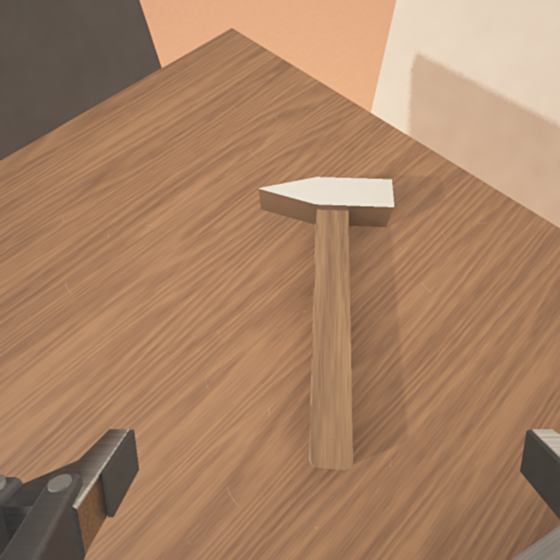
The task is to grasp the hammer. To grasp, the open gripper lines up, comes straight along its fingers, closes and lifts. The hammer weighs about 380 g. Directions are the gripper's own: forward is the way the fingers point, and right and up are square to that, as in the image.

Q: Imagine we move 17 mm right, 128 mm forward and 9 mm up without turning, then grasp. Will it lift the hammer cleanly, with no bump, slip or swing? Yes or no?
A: No

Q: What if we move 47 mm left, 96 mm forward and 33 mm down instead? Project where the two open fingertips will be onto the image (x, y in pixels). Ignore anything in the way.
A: (129, 383) and (320, 382)

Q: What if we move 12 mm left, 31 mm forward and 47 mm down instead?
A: (152, 497) and (425, 498)
